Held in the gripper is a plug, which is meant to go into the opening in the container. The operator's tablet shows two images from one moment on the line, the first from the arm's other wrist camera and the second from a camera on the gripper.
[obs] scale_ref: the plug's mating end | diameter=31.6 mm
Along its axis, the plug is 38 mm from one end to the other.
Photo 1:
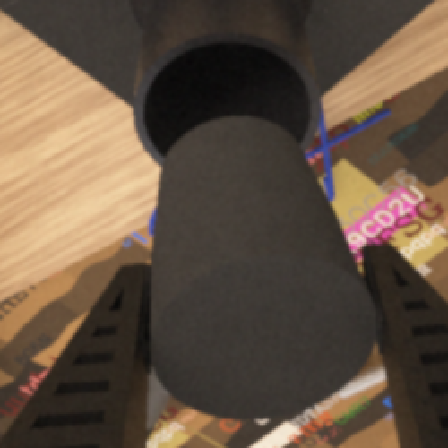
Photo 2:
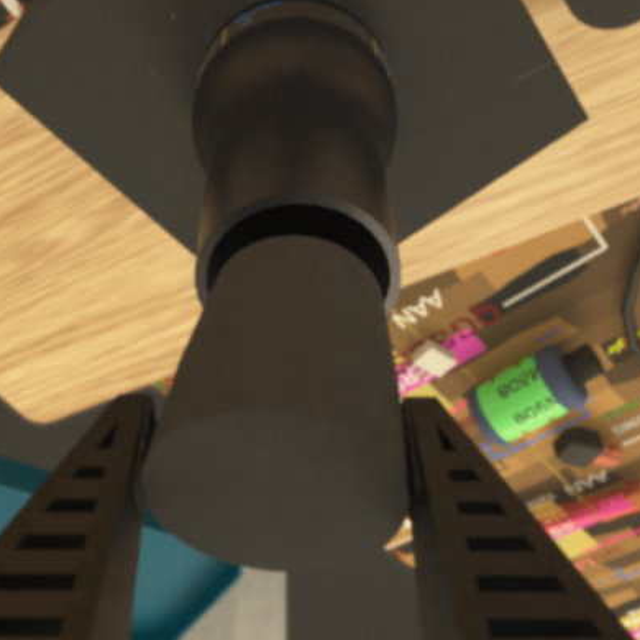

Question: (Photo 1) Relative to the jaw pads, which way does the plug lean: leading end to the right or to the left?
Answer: Left
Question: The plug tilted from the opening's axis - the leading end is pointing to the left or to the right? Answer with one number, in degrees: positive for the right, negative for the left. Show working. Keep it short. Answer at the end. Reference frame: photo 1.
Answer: Leading end at (233, 178)
30 mm back along its center line: (257, 301)
If it were straight, that would be at (239, 303)
The difference has a component of 17.8 px to the right
At about 6.54 px/mm, that's 17.8 / 6.54 = 2.7 mm
Its rear end leans asin(2.7 / 30) = 5° that way, so its leading end points to the left
Answer: -5
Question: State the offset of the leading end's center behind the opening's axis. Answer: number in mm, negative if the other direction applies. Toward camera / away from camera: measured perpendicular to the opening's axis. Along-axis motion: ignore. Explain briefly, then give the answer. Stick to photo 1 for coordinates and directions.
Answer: Photo 1: leading end at (233, 178), opening at (227, 114)
Photo 2: leading end at (297, 307), opening at (298, 283)
Let g be the gap along the axis, d the offset away from photo 1's camera, and s the offset to the right in photo 1
s ≈ 0.6 mm
In photo 1 it looks 11.6 mm out along the axis: 0.57 g + 0.82 d = 11.6
In photo 2 it looks 3.7 mm out along the axis: 0.62 g - 0.78 d - 0.07 s = 3.7
Solving: g = 12.7 mm, d = 5.3 mm
Answer: 5.3
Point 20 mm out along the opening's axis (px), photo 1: (230, 181)
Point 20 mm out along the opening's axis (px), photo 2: (299, 363)
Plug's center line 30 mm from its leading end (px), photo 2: (279, 453)
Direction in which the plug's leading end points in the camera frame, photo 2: [0.09, -0.73, 0.68]
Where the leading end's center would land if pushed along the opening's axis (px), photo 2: (296, 259)
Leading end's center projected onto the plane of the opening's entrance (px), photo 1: (231, 136)
